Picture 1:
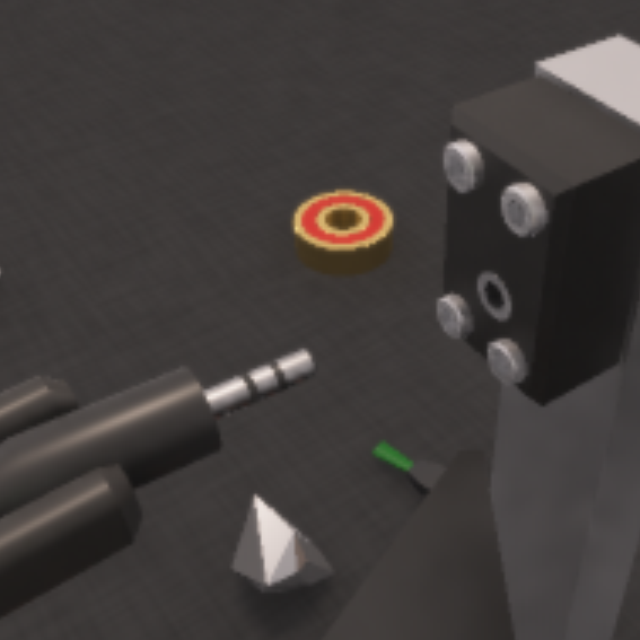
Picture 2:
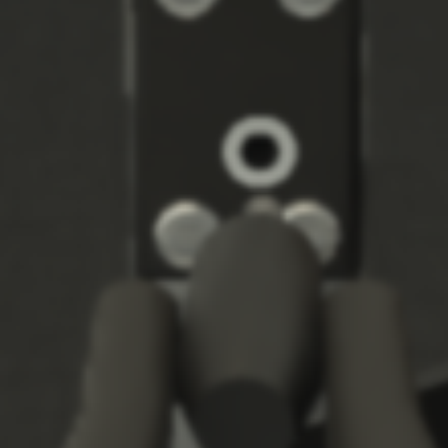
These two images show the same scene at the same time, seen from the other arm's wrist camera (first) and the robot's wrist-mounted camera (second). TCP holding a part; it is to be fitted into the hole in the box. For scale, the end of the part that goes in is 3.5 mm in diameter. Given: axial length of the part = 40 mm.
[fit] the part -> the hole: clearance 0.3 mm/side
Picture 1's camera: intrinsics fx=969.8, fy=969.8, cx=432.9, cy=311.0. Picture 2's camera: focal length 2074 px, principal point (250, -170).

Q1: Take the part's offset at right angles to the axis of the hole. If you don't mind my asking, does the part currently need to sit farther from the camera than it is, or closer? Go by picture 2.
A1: farther
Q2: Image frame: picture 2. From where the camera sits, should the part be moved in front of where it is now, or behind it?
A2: behind
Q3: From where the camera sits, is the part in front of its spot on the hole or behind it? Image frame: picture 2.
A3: in front
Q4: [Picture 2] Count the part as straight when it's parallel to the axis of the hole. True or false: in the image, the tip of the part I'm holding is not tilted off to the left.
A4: True
